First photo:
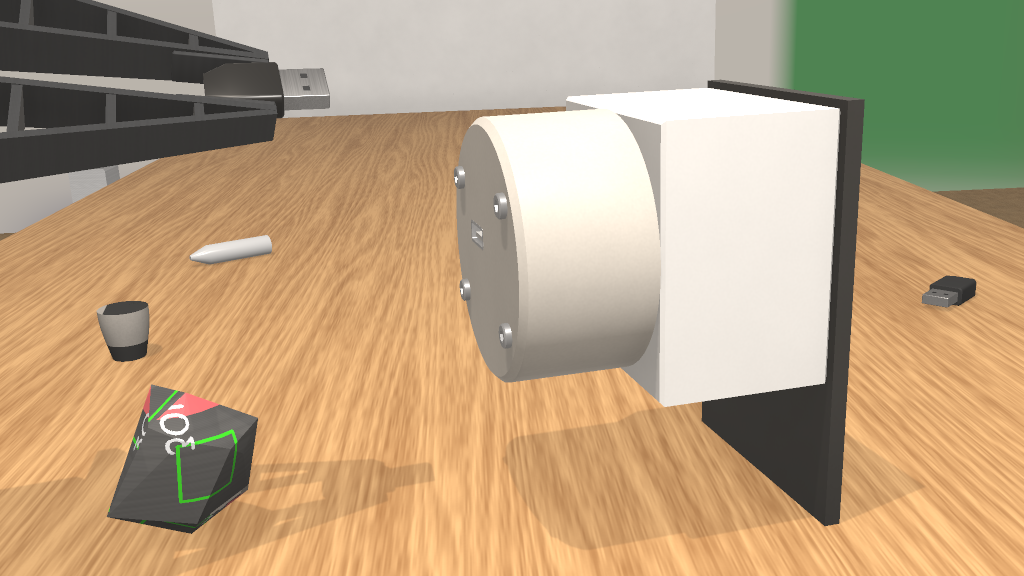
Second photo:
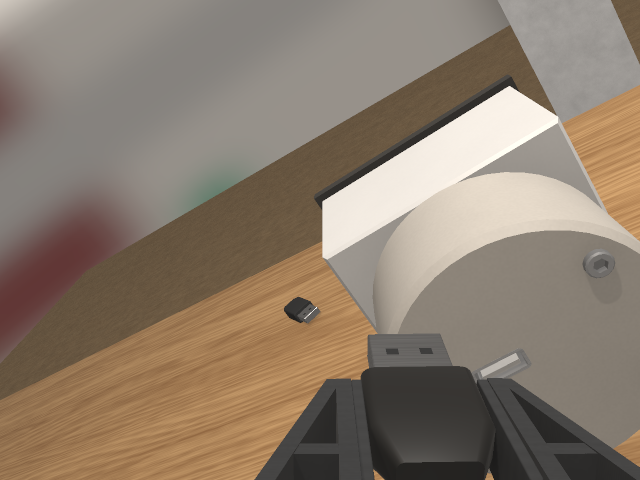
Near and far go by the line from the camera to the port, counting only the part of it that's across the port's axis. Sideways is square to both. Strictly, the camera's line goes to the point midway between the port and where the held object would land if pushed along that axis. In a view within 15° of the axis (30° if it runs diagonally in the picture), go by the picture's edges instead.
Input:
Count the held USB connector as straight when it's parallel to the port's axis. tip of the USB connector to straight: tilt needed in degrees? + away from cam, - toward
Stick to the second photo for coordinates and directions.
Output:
-2°
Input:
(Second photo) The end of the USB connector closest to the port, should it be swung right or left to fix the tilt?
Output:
It should be swung right.
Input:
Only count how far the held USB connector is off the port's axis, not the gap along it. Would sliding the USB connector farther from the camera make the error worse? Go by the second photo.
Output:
No
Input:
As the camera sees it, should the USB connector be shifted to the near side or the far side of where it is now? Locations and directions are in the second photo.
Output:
the far side
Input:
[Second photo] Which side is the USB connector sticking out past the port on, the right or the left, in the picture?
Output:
left
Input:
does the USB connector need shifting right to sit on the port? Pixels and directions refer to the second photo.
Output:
yes
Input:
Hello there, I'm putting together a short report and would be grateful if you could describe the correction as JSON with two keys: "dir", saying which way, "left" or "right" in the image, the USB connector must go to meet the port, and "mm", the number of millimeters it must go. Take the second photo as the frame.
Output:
{"dir": "right", "mm": 16.2}
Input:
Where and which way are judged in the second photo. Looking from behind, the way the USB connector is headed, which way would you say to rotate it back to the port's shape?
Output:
Counterclockwise.
